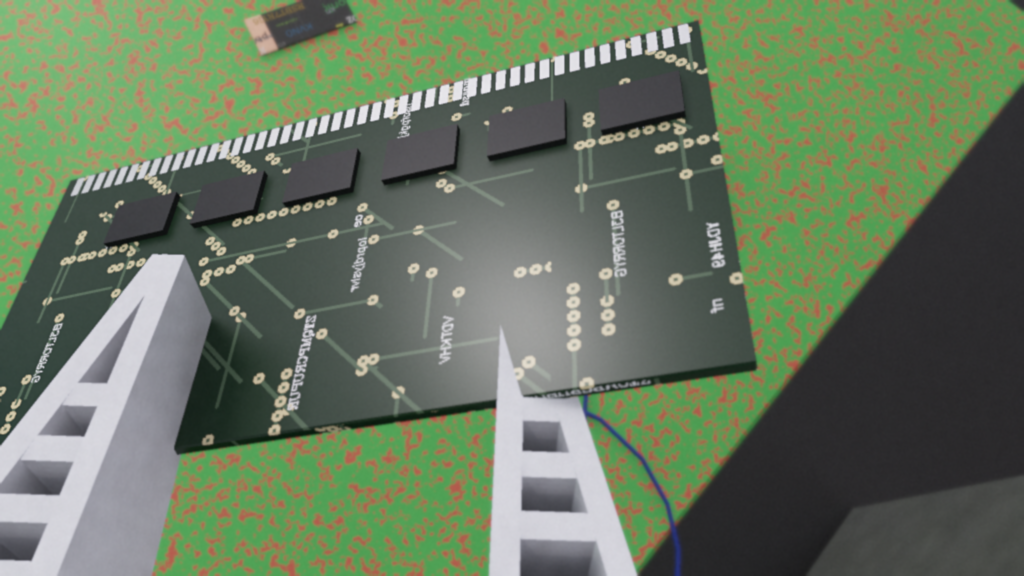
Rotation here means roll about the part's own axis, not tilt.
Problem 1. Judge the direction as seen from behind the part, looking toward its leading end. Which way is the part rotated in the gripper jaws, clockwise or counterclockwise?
counterclockwise
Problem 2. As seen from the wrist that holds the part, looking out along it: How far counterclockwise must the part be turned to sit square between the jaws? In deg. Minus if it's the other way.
-20
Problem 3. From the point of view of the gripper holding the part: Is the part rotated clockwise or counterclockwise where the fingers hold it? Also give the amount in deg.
20° counterclockwise
